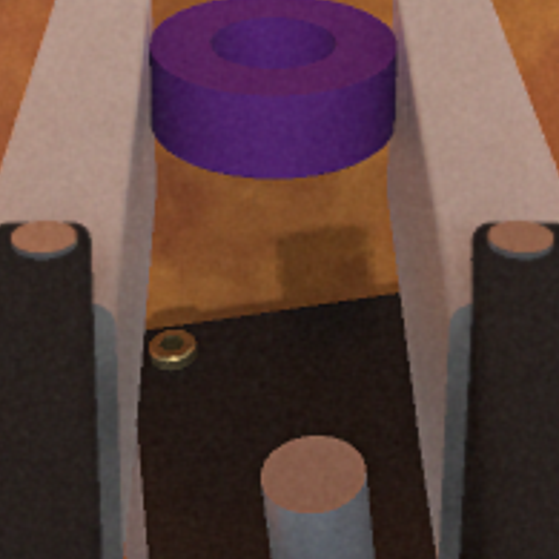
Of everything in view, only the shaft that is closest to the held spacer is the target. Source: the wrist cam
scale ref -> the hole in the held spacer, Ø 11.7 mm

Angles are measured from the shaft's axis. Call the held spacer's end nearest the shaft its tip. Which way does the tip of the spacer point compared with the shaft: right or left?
Left
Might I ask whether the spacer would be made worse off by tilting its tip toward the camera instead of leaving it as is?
Yes
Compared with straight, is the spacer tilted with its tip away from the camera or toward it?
It's tilted with its tip toward the camera.
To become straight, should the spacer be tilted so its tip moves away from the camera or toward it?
It should be tilted so its tip moves away from the camera.
